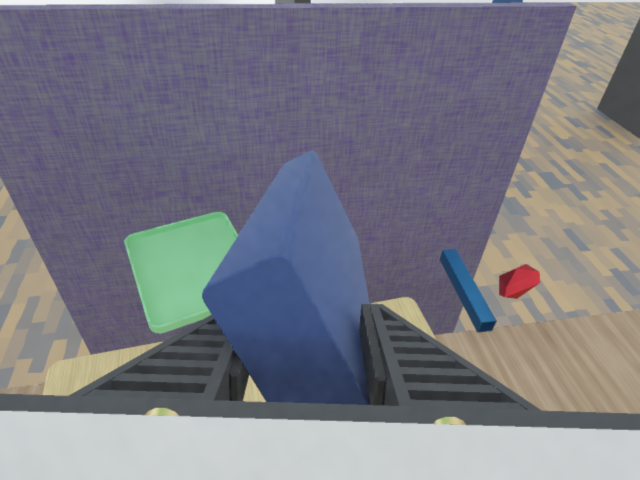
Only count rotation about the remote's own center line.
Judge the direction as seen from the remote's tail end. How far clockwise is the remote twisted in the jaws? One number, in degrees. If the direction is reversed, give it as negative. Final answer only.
-28.3

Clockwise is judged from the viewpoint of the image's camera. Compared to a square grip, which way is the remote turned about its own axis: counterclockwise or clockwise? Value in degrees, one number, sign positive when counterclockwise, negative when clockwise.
28.3

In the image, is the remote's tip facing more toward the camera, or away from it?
Away

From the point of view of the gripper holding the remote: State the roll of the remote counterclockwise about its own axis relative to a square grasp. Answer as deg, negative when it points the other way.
28.3

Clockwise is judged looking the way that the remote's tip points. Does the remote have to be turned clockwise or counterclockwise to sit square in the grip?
Clockwise
